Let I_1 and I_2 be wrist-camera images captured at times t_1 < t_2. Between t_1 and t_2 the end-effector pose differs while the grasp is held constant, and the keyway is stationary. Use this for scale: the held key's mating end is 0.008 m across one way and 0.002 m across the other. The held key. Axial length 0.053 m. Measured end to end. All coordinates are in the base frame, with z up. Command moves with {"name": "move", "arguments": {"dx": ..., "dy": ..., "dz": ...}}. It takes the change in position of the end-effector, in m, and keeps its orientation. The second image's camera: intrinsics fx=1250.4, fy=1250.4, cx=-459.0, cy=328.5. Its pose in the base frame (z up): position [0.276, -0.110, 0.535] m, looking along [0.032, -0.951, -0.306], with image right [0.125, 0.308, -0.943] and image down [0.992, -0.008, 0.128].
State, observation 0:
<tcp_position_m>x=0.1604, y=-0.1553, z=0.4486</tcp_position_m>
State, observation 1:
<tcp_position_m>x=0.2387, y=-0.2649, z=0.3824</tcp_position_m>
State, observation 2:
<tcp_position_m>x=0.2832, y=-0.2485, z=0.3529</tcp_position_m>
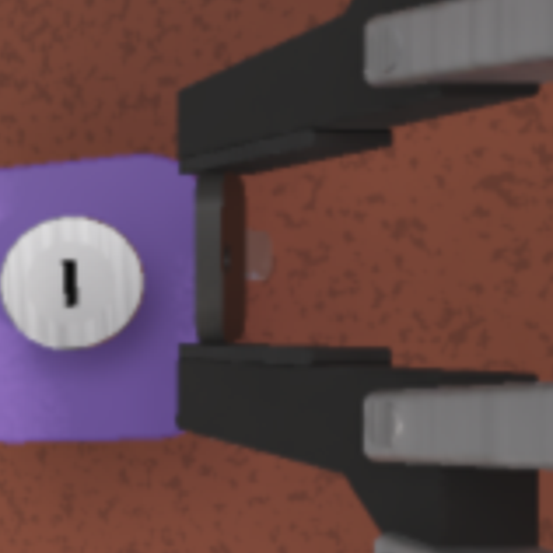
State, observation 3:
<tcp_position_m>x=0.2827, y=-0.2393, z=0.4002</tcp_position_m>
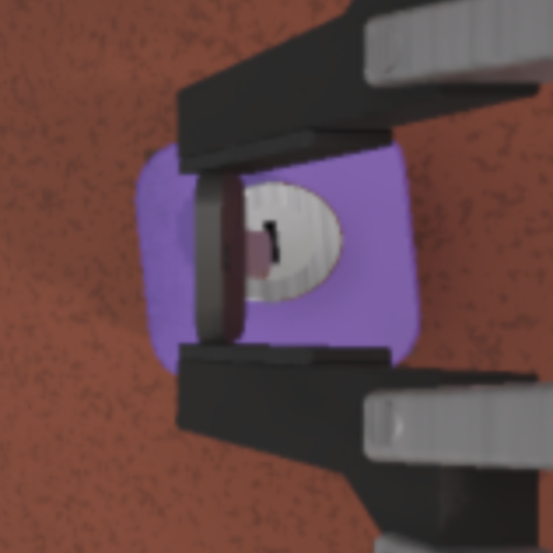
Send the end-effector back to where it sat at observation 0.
{"name": "move", "arguments": {"dx": -0.1223, "dy": 0.0840, "dz": 0.0484}}
